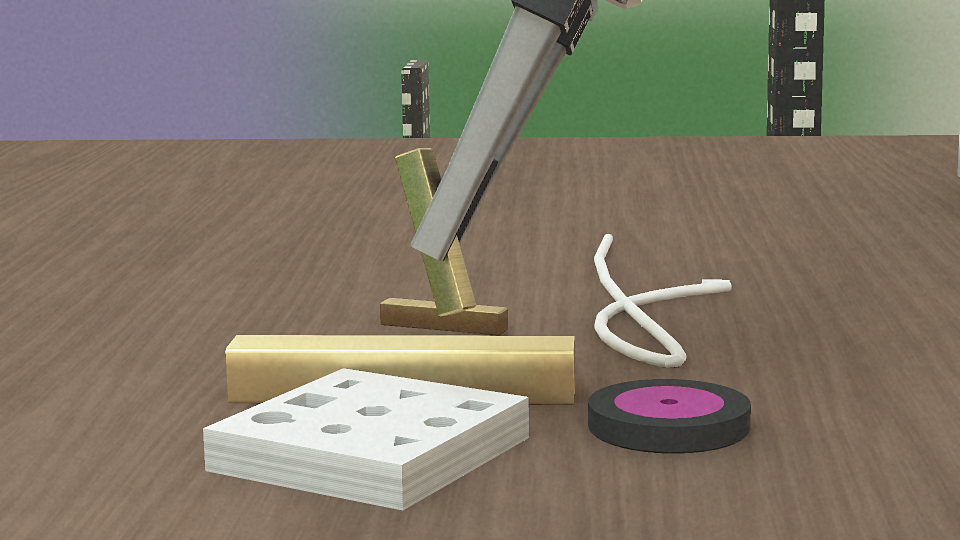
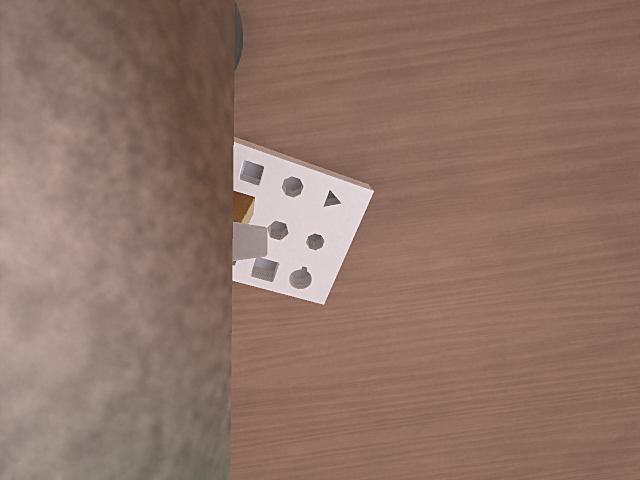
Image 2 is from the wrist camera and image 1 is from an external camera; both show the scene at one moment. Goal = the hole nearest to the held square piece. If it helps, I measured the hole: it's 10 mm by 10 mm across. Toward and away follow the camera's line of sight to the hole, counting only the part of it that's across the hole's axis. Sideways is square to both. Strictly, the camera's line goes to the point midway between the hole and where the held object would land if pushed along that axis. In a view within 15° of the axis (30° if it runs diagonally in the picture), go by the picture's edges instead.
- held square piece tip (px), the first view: (457, 311)
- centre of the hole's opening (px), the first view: (474, 404)
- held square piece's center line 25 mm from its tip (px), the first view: (436, 236)
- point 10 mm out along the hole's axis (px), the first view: (474, 374)
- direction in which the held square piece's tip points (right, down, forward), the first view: [0.27, 0.96, -0.06]
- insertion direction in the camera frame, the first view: [0.02, 0.98, 0.22]
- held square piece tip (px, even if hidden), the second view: (243, 202)
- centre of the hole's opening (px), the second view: (251, 173)
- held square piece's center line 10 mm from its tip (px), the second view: (234, 217)
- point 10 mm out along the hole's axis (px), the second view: (248, 178)
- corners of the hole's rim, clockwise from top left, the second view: (243, 159), (264, 166), (258, 186), (238, 179)
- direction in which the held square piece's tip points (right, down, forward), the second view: [0.16, -0.66, 0.73]
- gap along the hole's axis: 30.4 mm
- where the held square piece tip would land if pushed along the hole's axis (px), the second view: (252, 182)
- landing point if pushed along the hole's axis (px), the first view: (459, 404)
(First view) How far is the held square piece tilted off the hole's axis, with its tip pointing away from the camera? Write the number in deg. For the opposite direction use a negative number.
-16.7
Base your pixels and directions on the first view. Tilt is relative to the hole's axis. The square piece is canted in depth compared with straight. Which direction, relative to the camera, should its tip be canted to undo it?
Away from the camera
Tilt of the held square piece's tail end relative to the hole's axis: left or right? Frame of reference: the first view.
left
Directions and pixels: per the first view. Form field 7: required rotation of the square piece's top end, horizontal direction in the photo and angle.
Right, 14.5°
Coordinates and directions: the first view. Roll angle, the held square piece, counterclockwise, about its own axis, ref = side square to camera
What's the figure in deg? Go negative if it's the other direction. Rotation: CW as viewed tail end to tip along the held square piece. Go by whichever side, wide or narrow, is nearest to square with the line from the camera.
-27.2
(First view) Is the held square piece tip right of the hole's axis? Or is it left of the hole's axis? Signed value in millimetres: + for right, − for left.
-4.7
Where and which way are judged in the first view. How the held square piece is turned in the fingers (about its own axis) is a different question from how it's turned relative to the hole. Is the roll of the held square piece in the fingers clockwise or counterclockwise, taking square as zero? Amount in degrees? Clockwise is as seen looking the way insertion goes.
21.4° clockwise
